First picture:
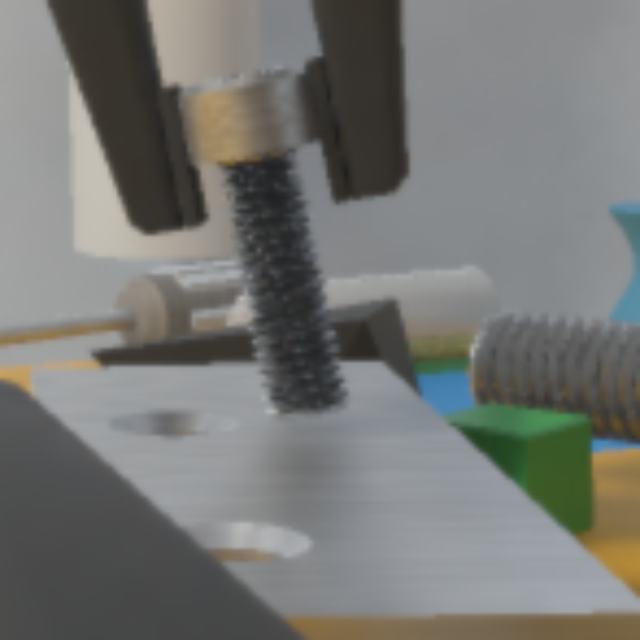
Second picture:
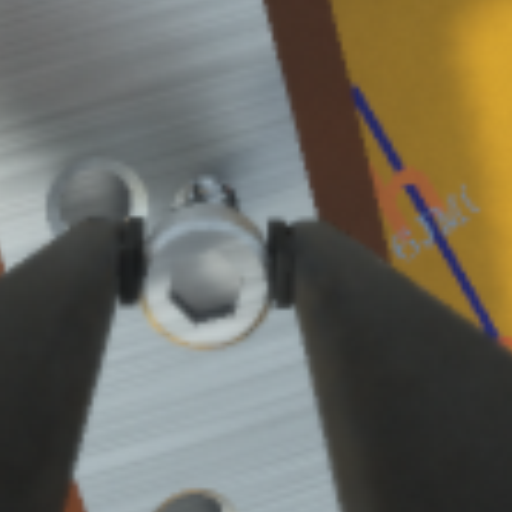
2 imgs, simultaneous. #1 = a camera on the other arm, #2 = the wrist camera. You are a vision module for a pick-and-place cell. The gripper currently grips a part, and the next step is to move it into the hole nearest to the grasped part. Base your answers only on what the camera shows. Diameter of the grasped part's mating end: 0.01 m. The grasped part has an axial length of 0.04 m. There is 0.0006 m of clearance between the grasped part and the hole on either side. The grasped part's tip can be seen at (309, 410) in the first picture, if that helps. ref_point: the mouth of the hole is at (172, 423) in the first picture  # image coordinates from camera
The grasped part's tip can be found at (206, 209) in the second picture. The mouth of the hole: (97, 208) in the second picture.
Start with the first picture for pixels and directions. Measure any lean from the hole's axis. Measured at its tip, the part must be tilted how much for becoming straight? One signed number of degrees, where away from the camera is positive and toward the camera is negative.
+2°
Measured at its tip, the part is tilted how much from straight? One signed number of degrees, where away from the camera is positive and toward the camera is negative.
-2°
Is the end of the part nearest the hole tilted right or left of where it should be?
right
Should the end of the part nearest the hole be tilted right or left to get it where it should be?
left
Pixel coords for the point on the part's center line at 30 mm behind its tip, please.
(257, 158)
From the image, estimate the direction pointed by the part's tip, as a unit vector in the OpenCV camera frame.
[0.20, 0.98, -0.01]
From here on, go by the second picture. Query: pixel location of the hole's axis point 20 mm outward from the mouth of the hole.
(108, 242)
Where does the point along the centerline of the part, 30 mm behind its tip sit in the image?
(206, 264)
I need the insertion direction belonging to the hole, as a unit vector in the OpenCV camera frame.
[-0.15, -0.10, 0.98]
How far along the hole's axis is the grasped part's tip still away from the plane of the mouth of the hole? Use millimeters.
2.1 mm
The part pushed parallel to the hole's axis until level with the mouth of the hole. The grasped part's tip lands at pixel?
(204, 206)
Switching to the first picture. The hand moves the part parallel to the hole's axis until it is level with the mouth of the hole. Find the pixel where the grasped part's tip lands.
(309, 428)
